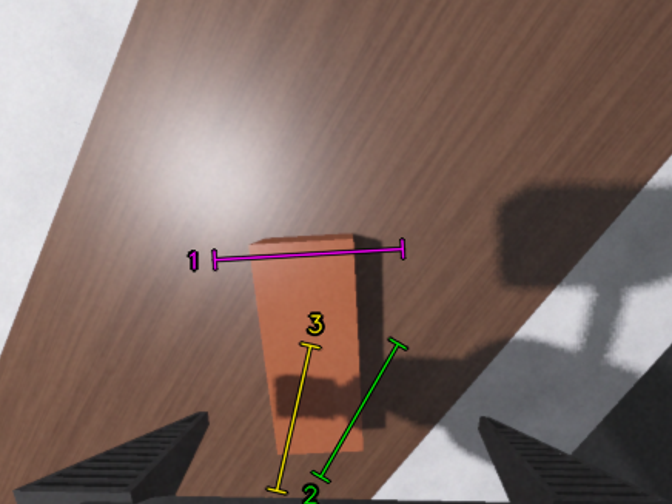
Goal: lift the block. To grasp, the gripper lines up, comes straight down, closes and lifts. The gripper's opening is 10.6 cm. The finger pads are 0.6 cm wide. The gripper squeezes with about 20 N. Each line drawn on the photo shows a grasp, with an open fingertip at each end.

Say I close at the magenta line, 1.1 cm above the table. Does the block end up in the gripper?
Yes.
